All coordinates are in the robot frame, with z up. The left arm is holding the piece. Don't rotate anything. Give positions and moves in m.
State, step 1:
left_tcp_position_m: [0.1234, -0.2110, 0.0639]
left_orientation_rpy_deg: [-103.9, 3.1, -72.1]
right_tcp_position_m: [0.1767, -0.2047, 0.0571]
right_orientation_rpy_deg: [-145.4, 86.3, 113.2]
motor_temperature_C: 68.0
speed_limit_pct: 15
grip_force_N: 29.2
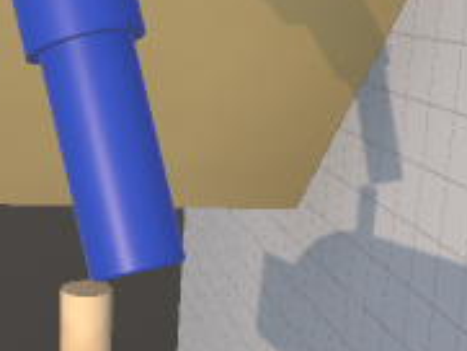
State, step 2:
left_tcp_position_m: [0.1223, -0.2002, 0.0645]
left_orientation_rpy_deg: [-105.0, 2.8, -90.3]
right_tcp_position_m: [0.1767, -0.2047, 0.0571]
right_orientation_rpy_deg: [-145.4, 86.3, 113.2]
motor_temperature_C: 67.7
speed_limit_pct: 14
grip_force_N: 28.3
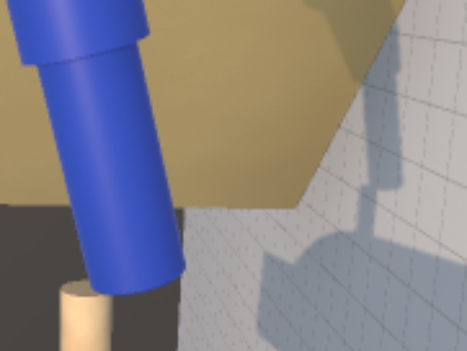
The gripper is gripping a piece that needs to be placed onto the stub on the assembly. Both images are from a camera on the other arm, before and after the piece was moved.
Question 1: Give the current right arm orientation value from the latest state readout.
[-145.4, 86.3, 113.2]

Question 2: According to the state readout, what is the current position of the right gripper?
[0.1767, -0.2047, 0.0571]

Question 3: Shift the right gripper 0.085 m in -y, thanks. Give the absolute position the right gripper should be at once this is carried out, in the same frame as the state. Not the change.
[0.1767, -0.2897, 0.0571]

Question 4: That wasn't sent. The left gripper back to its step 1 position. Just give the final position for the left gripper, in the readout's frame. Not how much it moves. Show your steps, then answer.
Now at [0.1223, -0.2002, 0.0645]
Move by [0.0011, -0.0108, -0.0006]
x: 0.1223 + 0.0011 = 0.1234
y: -0.2002 - 0.0108 = -0.2110
z: 0.0645 - 0.0006 = 0.0639
Final answer: [0.1234, -0.2110, 0.0639]
